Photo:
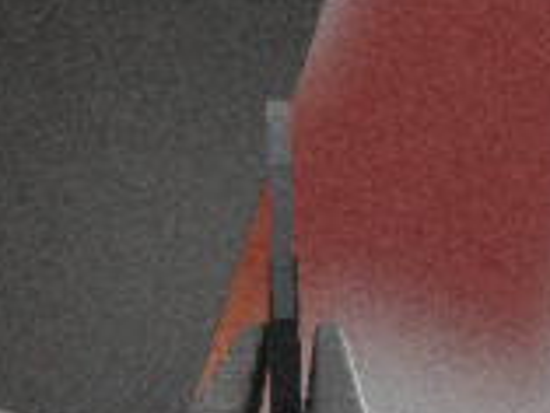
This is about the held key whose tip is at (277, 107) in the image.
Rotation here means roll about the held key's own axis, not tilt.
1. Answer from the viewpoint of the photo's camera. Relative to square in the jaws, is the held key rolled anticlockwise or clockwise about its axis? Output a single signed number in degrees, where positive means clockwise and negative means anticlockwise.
-7

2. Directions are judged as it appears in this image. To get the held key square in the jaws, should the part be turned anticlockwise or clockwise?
Clockwise

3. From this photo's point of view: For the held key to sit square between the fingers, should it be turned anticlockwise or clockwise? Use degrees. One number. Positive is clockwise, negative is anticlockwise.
7
